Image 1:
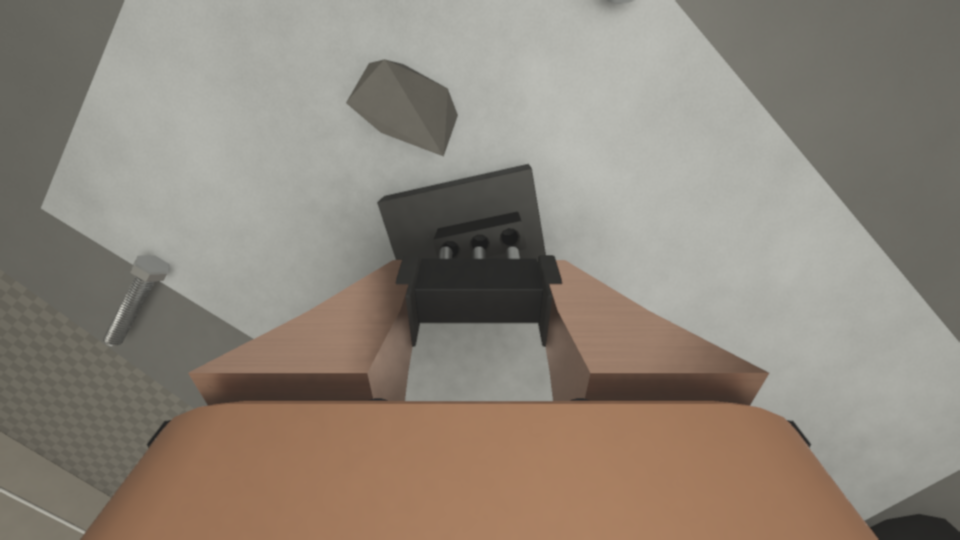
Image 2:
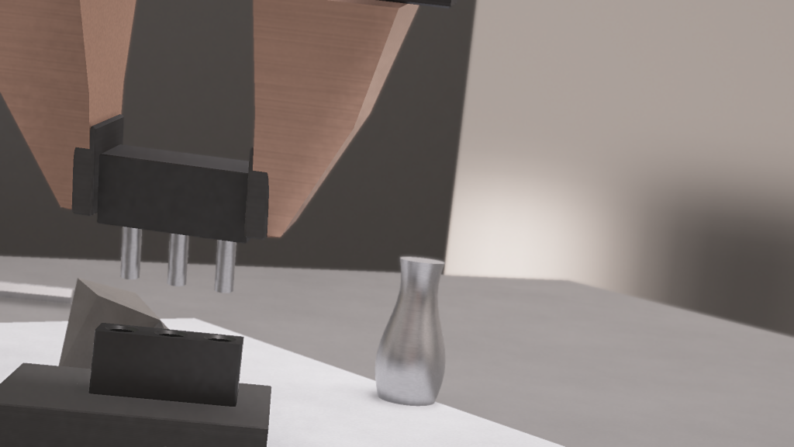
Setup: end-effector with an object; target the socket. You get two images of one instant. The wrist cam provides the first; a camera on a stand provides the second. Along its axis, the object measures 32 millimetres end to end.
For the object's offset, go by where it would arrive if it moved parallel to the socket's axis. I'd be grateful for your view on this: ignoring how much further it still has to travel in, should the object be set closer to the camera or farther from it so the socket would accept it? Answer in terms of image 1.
farther
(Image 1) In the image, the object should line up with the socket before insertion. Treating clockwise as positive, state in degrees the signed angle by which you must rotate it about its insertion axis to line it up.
-12°
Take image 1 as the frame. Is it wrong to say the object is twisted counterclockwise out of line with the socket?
Yes
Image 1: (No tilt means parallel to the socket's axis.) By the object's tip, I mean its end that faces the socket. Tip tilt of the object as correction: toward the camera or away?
As correction, the tip should be tilted 11° away from the camera.
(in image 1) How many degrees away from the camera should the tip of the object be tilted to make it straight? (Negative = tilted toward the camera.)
11°
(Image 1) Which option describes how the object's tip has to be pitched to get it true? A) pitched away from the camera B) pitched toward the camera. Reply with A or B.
A
